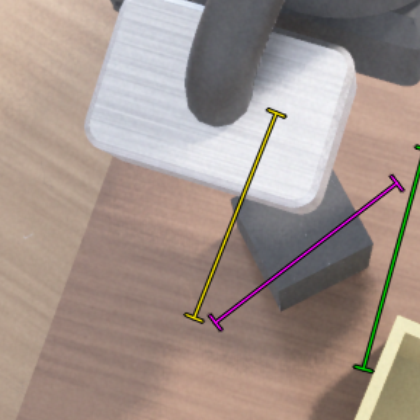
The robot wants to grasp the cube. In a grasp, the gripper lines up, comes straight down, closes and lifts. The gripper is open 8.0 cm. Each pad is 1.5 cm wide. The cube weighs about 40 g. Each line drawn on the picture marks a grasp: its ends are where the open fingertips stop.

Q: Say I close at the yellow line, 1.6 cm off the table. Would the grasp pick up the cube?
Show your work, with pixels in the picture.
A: Open fingertips: (194, 317) and (276, 113)
Way in: clear.
The fingers overlap it by 2.0 cm from their tips.
They meet a corner or a slope.
That's too steep for friction to hold.
Answer: No.
